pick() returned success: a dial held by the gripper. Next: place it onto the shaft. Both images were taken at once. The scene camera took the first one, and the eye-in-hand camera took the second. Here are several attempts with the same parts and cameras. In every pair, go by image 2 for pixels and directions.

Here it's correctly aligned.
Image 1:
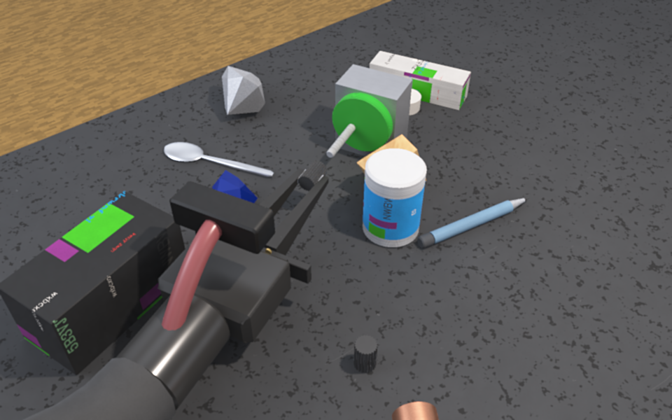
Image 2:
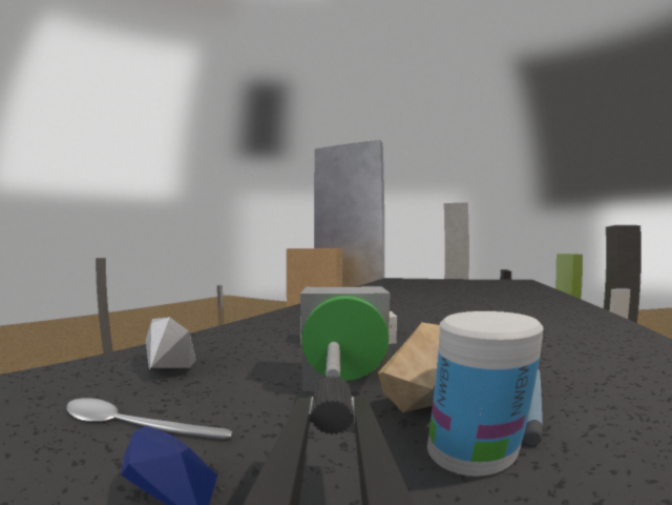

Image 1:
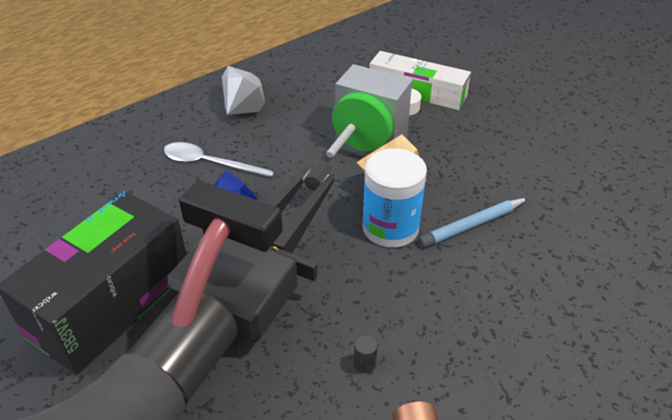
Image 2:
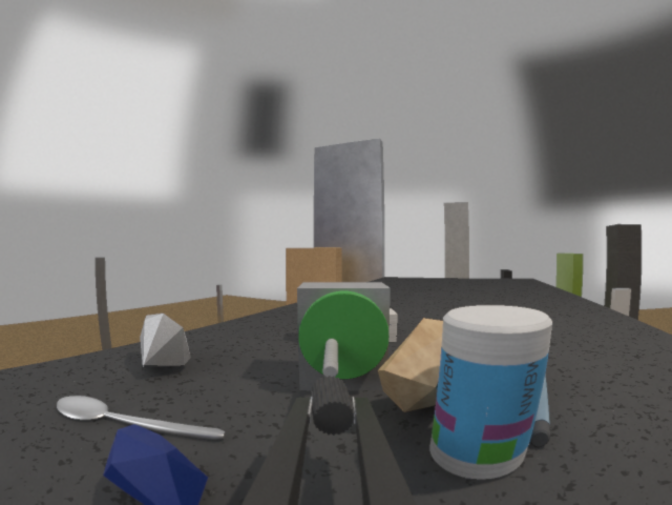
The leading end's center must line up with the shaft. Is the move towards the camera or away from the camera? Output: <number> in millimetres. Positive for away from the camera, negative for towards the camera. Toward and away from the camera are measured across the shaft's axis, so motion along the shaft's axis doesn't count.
-4.1

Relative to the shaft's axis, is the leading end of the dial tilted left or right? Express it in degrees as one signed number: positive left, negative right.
+6

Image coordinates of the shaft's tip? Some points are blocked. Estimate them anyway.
(330, 371)

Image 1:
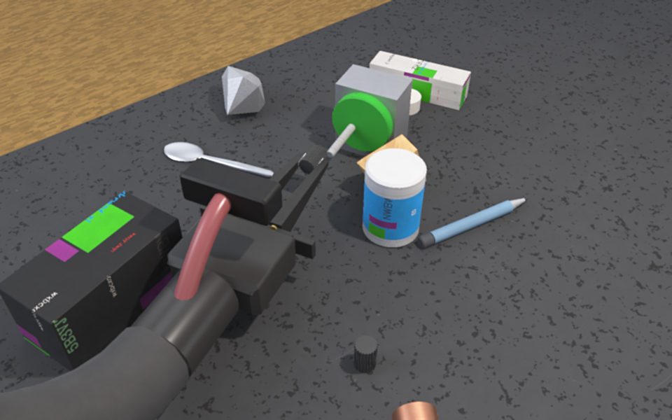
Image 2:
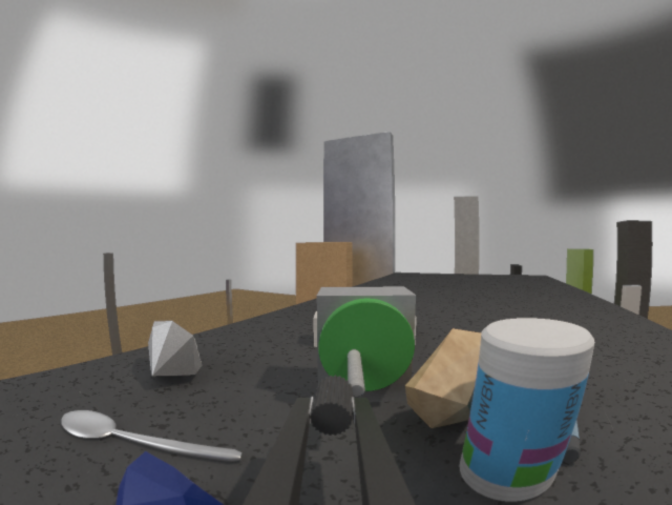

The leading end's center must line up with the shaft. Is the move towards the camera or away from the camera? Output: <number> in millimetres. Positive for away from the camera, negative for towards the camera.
+0.3

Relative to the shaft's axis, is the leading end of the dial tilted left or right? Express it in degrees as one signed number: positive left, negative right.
-2

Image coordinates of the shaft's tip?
(356, 390)

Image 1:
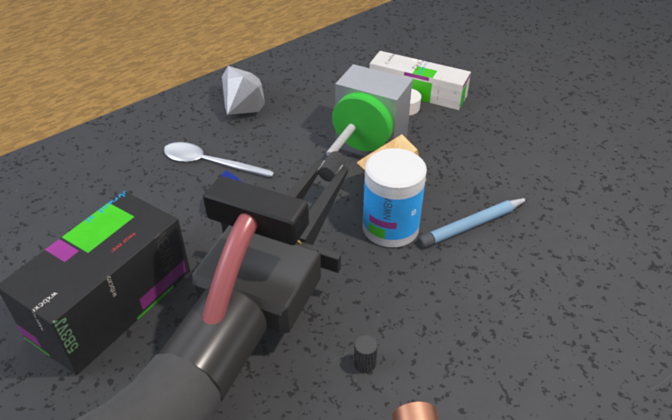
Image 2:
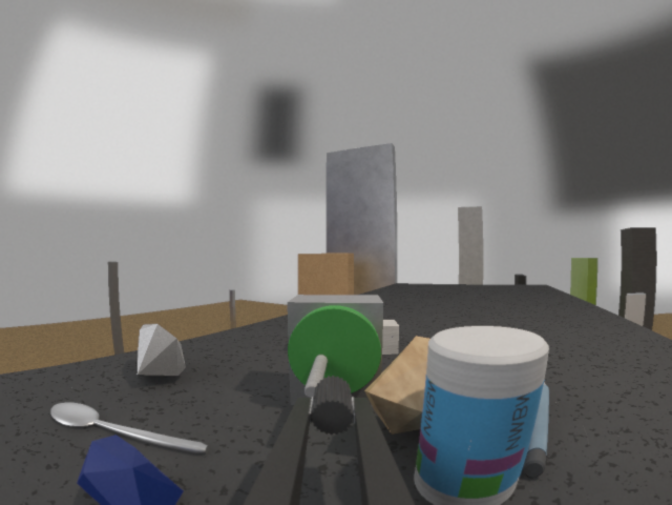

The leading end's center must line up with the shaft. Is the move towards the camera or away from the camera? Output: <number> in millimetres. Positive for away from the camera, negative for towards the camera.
+4.9

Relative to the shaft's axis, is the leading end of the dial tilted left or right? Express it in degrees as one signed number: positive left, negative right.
+3

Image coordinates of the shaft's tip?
(311, 392)

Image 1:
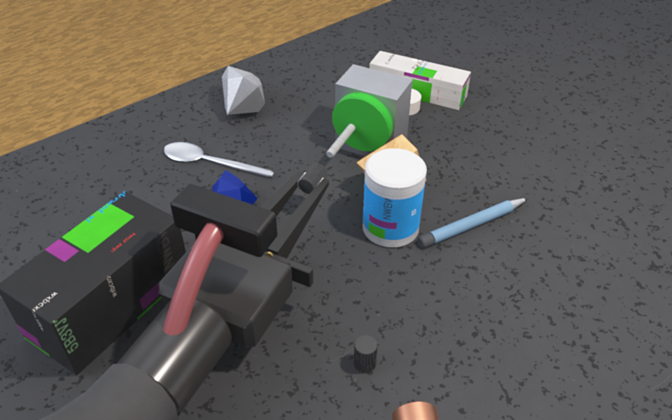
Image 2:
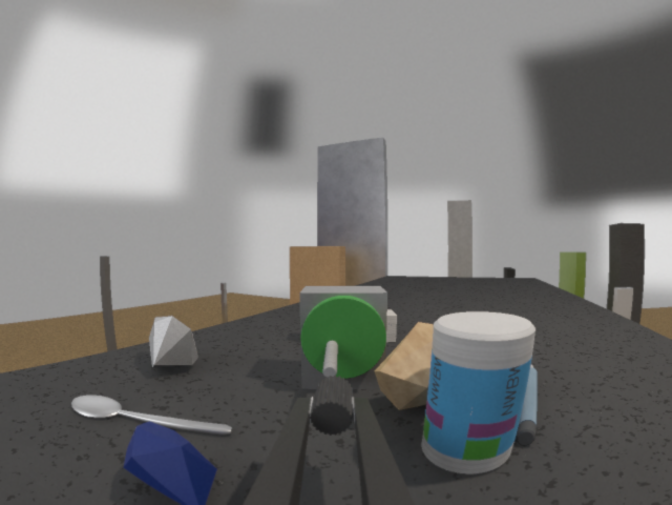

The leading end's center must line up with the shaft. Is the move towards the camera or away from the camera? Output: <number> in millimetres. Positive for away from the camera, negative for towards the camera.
+1.4

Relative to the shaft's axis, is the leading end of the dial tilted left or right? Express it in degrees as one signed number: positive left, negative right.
-2

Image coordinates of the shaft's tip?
(329, 372)
